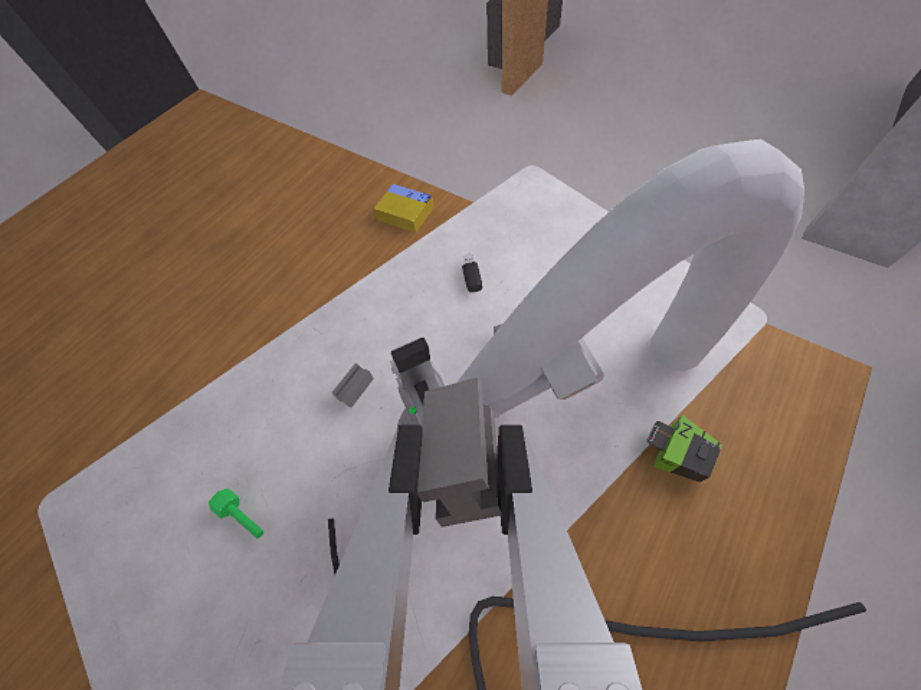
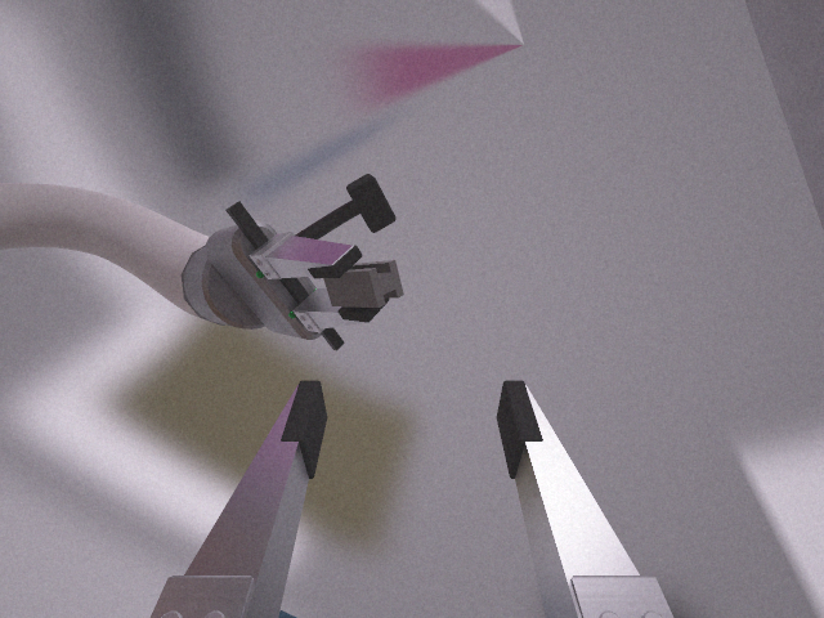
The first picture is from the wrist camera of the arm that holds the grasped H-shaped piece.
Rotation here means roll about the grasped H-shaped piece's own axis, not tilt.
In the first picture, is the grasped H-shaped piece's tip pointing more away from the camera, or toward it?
Away

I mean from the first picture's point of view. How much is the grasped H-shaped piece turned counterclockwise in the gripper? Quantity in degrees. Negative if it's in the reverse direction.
+20.0

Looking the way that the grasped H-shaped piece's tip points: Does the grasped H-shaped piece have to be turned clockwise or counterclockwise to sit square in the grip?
Clockwise

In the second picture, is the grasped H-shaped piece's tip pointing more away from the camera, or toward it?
Toward

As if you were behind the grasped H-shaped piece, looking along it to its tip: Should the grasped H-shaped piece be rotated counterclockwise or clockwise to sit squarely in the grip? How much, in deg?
Clockwise, 20.0°

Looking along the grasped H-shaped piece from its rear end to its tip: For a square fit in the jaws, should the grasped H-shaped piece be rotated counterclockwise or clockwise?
Clockwise
